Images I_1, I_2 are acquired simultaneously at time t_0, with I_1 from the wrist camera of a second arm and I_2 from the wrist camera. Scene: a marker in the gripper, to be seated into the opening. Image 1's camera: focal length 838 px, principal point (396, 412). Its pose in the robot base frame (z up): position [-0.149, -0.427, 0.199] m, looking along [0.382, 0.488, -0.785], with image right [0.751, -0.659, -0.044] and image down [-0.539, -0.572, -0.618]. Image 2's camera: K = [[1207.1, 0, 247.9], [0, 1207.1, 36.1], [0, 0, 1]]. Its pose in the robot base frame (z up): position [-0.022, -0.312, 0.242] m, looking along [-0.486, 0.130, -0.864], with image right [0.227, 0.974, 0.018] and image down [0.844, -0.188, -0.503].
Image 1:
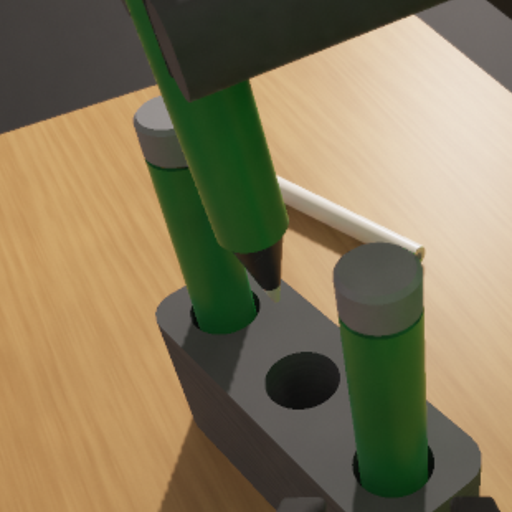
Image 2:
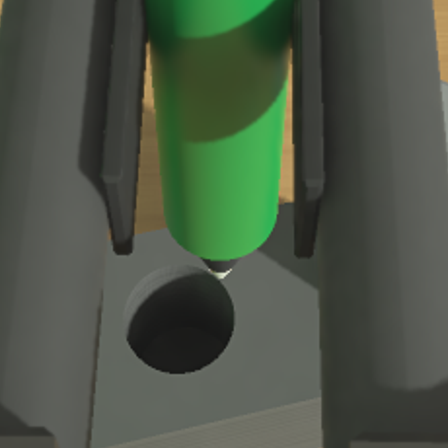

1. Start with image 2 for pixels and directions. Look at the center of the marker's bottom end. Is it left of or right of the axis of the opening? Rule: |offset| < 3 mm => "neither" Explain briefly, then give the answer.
Bottom at (220, 273), opening at (179, 318)
Gap along the axis ≈ 21.4 mm
Pushed straight in, it lands at (220, 316)
Its miss has a component of 41.7 px right
Scale that way ≈ 5.98 px/mm
Offset = 41.7 / 5.98 = 7.0 mm
So: Right

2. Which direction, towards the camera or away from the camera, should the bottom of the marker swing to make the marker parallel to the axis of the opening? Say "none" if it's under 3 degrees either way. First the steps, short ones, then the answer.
If it were straight, the marker would be seen about 19° from end-on
It's seen about 24° from end-on
Its rear end leans 24 - 19 = 5° away from the camera, so its bottom points towards the camera
So: Away
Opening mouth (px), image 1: (302, 379)
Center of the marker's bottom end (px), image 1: (276, 300)
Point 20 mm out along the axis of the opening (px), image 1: (290, 322)
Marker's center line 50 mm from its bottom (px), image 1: (213, 110)
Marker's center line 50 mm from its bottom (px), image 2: (220, 100)
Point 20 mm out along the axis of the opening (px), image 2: (175, 278)
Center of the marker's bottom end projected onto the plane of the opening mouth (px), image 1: (289, 362)

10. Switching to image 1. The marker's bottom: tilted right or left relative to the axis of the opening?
Right
